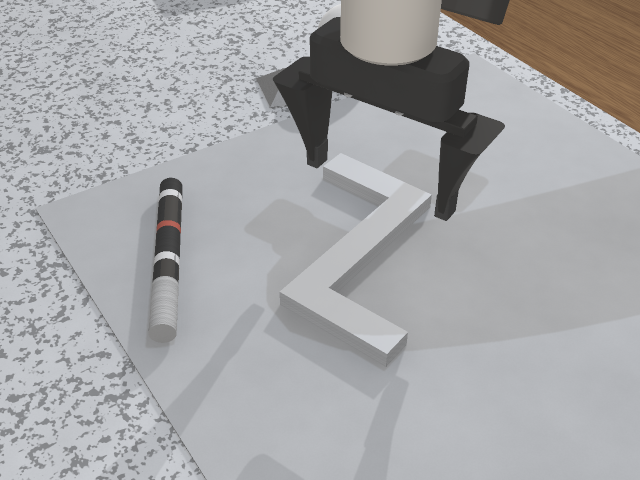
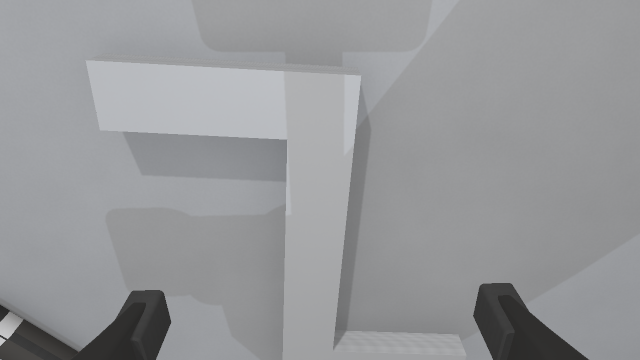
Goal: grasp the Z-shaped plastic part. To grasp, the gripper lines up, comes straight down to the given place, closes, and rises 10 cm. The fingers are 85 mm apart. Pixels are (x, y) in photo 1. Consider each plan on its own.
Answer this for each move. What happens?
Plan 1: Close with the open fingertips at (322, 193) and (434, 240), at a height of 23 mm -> The fingers miss it, and close on air.
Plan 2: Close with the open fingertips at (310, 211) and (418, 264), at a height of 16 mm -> The fingers miss it, and close on air.
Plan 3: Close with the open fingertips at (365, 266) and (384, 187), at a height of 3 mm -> A finger hits the Z-shaped plastic part on the way in.
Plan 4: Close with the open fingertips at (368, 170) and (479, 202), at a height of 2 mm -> A finger hits the Z-shaped plastic part on the way in.
